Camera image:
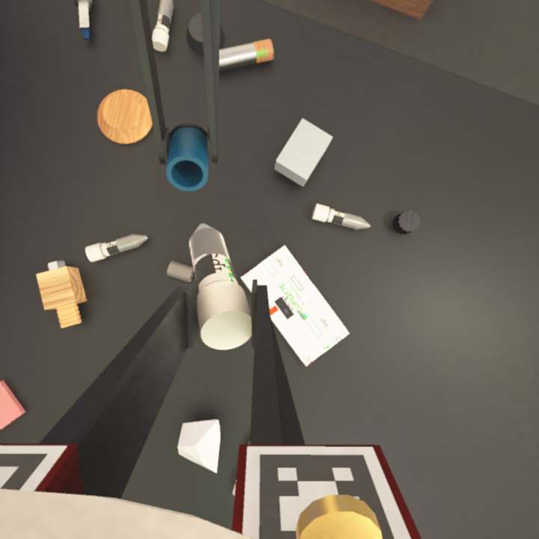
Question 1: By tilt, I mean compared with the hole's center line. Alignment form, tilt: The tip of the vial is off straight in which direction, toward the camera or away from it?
The tip is off straight by 11° away from the camera.
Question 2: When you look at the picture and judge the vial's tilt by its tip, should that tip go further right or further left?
The tip should go further right.
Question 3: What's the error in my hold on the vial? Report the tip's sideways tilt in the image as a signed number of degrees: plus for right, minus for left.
-8°
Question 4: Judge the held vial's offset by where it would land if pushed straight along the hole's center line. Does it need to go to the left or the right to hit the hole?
left
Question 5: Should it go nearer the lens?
No
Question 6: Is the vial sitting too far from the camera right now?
No
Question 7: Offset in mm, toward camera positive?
2.7 mm
